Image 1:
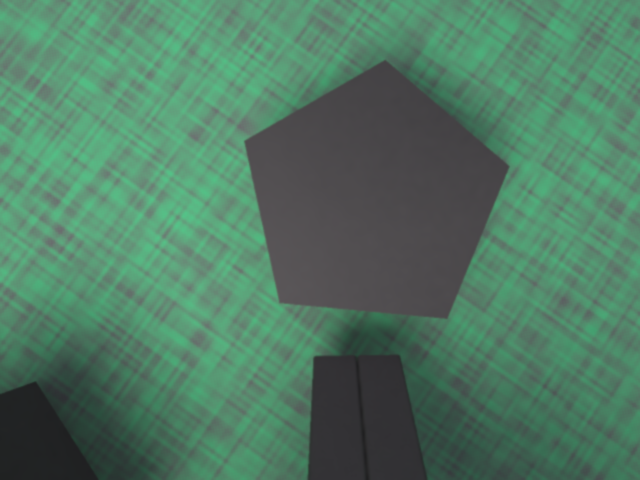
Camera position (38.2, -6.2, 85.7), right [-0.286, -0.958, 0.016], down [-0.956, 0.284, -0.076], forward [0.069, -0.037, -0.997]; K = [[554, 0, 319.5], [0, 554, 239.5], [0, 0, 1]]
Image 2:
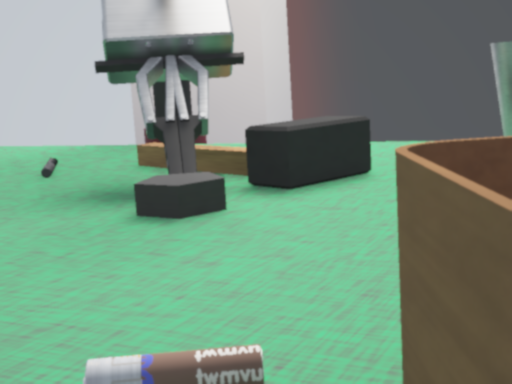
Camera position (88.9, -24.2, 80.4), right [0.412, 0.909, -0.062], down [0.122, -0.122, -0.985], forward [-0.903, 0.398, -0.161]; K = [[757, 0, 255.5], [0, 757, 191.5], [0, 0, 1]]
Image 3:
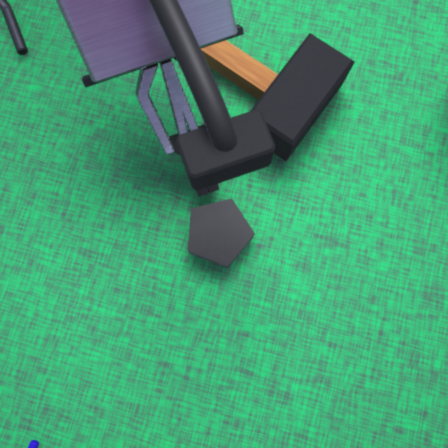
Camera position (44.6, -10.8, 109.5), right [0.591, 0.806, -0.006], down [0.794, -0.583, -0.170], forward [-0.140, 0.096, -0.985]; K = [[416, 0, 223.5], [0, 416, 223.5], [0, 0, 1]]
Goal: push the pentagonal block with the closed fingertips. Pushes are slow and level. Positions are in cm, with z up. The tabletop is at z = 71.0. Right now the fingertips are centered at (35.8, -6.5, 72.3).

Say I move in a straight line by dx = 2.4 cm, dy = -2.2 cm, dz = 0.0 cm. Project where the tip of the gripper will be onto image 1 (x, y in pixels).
(414, 255)

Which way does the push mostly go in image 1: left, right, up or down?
up

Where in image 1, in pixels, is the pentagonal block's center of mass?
(368, 203)

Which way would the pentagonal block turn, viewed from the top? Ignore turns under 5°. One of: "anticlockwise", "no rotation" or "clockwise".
anticlockwise

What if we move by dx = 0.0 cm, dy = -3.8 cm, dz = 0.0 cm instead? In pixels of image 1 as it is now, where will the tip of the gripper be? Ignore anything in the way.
(505, 331)

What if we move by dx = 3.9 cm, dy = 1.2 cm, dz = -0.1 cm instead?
(261, 234)
